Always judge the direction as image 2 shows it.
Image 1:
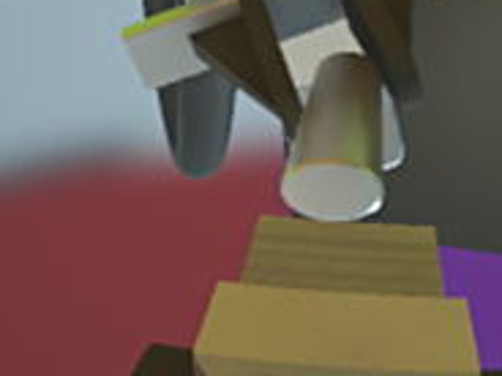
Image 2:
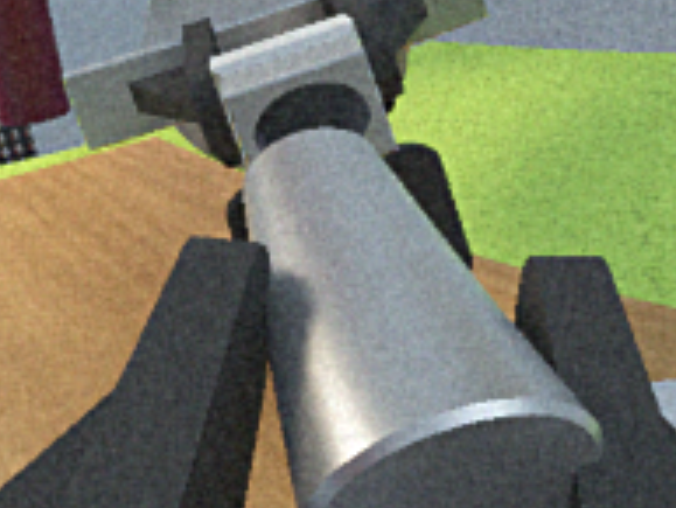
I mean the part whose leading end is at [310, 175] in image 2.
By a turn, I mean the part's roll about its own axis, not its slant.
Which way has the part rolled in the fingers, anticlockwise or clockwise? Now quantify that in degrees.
20 deg anticlockwise
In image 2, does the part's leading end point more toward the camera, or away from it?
Away
